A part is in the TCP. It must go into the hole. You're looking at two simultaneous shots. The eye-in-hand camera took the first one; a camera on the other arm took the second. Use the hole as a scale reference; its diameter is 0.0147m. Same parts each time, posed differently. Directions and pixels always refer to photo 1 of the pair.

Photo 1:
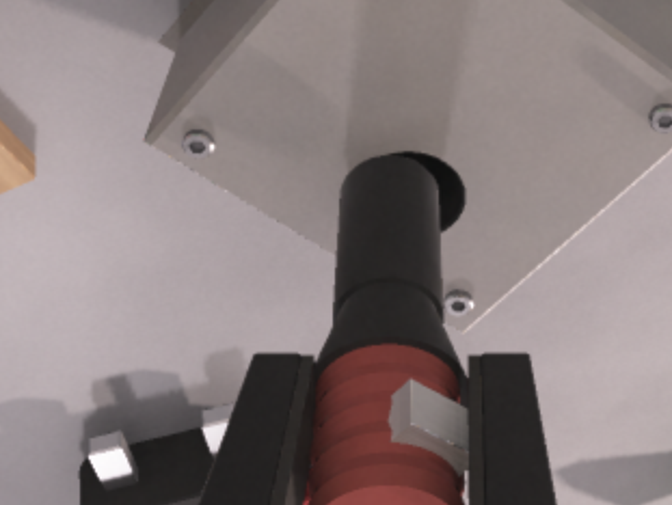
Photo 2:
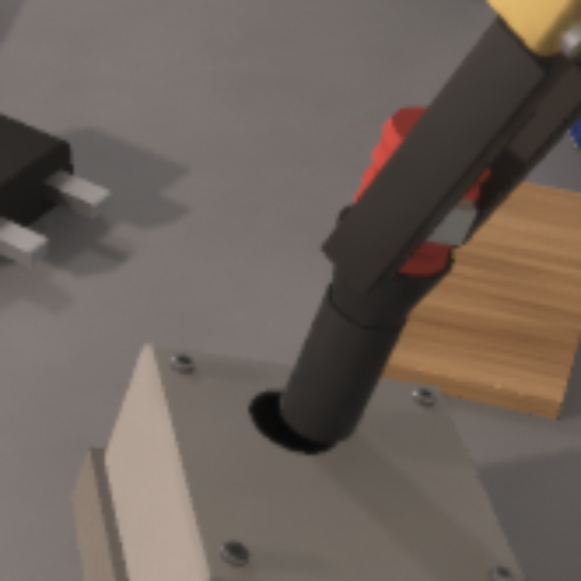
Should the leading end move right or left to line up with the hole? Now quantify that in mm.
right, 2.7 mm

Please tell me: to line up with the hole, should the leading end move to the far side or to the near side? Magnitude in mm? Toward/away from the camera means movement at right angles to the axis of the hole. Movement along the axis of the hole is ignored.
far side, 2.0 mm
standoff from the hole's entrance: 1.8 mm

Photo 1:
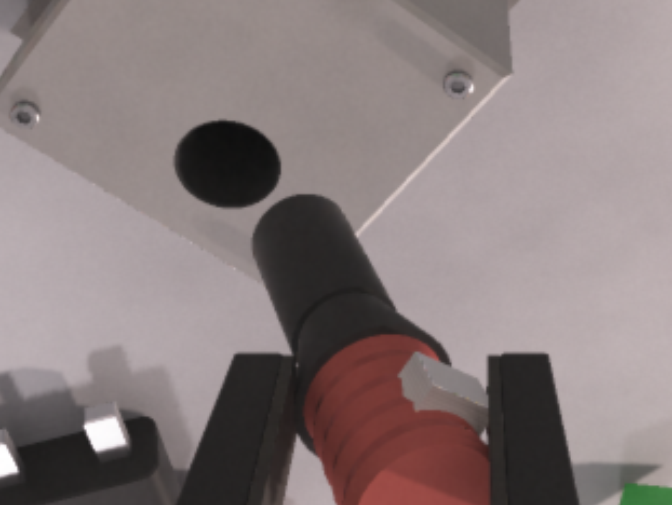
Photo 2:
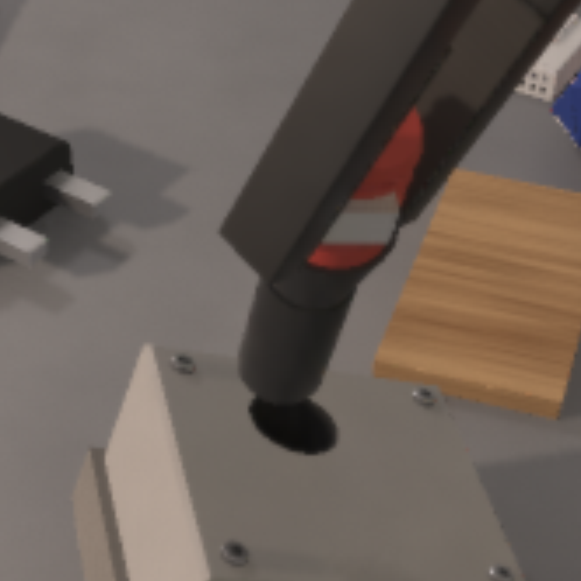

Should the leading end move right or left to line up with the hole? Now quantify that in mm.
left, 11.9 mm

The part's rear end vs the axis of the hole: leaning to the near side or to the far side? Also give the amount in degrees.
near side, 11°
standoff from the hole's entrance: 15.5 mm

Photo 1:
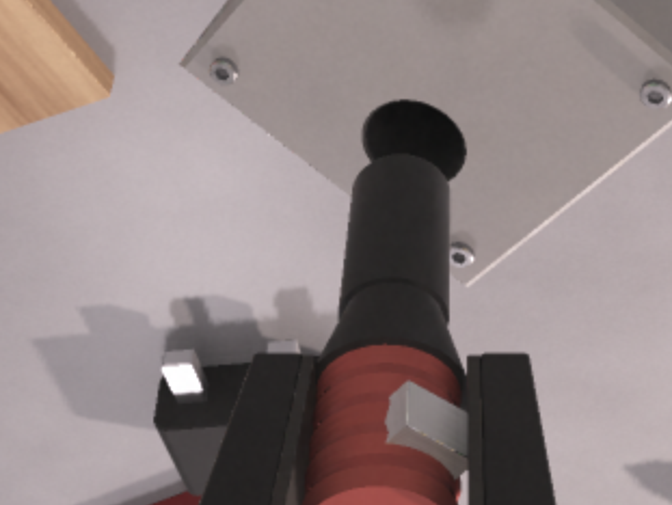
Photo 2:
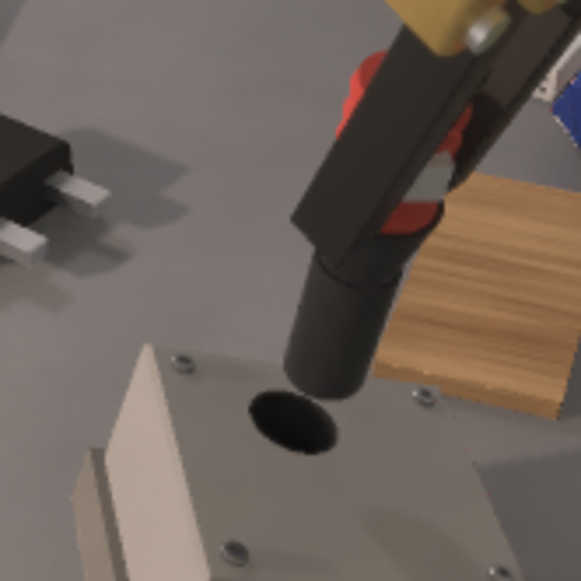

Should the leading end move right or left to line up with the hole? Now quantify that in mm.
left, 0.9 mm

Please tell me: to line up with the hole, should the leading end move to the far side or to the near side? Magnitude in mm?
far side, 2.0 mm
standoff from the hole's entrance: 12.5 mm

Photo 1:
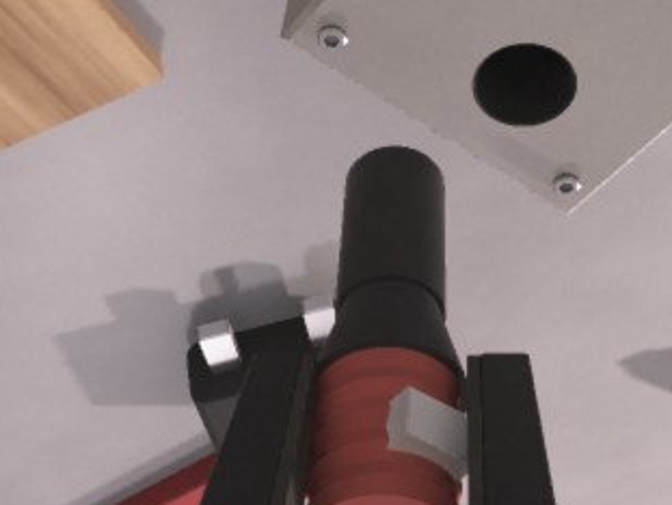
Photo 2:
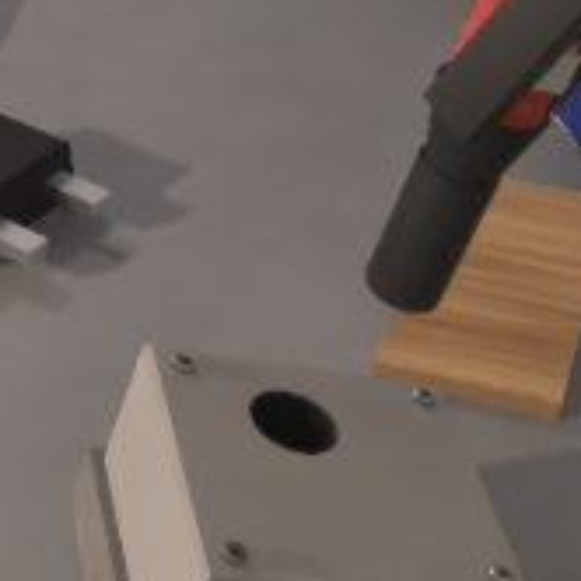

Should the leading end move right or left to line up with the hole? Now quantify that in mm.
right, 18.2 mm

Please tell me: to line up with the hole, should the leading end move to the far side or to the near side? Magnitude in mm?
near side, 0.1 mm

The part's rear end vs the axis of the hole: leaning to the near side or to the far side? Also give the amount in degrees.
0°
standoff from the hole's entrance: 20.8 mm
